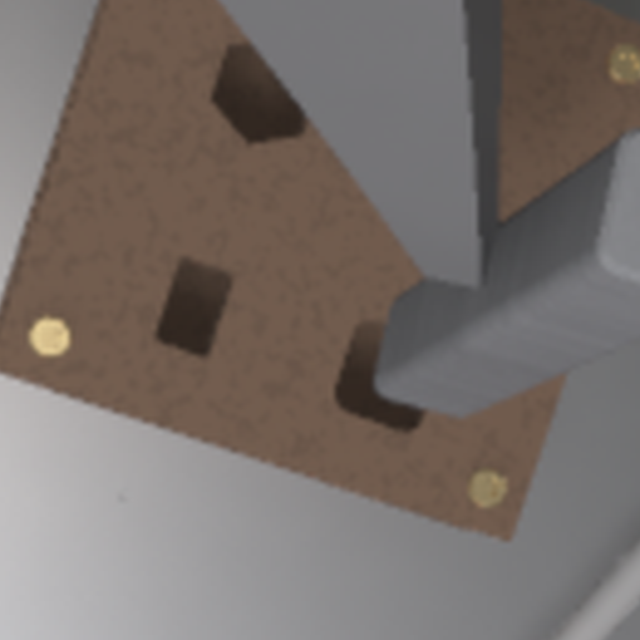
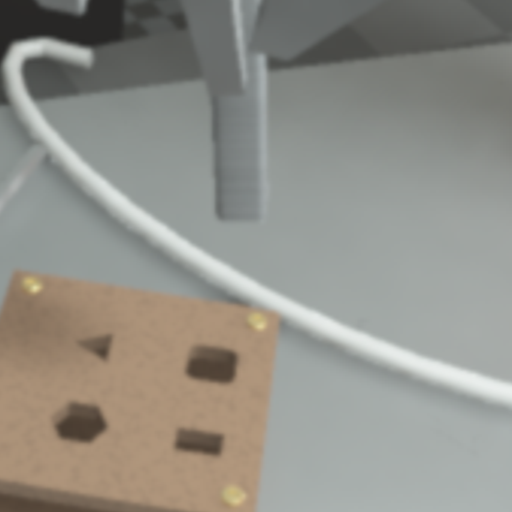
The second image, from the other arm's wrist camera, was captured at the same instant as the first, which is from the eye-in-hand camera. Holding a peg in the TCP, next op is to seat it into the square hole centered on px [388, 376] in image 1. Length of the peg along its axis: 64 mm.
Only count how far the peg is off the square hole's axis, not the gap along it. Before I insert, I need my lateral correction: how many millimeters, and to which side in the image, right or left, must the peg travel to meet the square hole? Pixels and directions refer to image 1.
9 mm, right

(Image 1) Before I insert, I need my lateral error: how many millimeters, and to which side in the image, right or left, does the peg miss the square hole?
9 mm, left

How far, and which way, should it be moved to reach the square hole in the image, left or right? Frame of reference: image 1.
9 mm right

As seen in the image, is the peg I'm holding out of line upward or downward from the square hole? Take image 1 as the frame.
upward

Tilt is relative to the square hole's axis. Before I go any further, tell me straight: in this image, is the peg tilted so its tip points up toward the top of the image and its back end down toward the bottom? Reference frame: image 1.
No

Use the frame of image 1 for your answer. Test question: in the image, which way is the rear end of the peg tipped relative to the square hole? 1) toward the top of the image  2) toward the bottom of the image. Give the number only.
1

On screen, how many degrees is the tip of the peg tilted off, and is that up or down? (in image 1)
8°, down
